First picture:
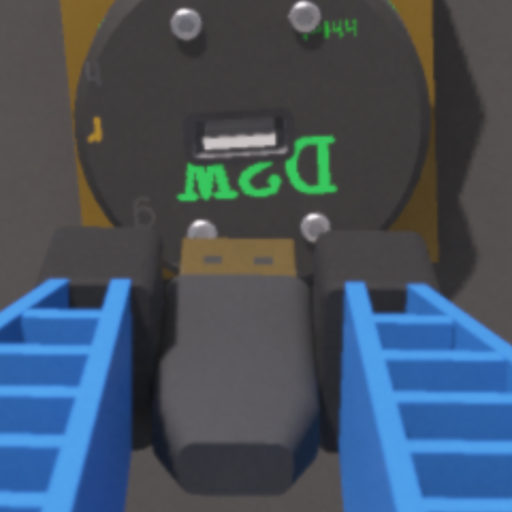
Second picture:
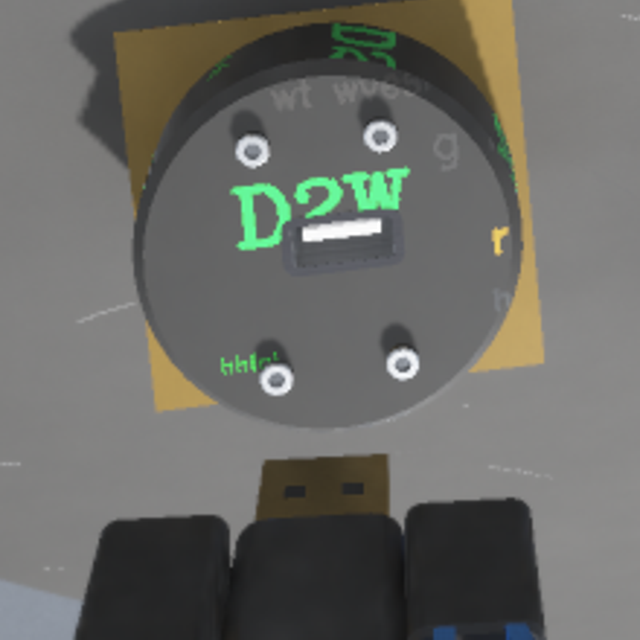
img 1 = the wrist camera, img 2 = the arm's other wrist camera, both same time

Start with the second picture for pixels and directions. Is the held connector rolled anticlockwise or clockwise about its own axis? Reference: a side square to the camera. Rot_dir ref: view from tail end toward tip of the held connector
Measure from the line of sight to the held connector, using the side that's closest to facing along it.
Anticlockwise
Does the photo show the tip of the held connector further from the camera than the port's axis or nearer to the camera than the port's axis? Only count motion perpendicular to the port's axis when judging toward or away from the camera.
Nearer
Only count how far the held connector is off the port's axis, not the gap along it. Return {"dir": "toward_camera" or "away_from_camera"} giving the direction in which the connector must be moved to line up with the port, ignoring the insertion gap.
{"dir": "away_from_camera"}
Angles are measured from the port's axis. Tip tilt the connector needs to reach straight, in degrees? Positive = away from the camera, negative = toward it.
-5°
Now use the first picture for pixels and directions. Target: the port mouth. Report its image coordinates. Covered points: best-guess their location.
(239, 137)
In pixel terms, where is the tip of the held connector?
(238, 256)
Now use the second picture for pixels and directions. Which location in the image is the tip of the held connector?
(326, 479)
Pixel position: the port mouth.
(342, 242)
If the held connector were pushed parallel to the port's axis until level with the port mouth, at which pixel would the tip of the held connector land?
(341, 236)
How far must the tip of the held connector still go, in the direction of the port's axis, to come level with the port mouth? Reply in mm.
44.5 mm
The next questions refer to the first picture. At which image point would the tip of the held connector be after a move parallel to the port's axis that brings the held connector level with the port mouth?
(239, 142)
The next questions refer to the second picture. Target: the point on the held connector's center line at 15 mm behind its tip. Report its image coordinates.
(319, 580)
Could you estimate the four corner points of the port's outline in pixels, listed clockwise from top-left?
(289, 228), (392, 215), (396, 255), (293, 268)
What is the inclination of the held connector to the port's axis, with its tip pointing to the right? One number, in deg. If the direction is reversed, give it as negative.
0
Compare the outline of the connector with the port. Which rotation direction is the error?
Clockwise
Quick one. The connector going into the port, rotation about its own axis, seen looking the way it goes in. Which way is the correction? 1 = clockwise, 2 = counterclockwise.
2
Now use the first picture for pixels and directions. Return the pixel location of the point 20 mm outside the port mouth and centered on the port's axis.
(238, 182)
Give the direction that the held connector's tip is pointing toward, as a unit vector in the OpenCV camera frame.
[0.00, -0.40, 0.92]
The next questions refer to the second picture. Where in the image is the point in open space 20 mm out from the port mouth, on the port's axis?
(336, 336)
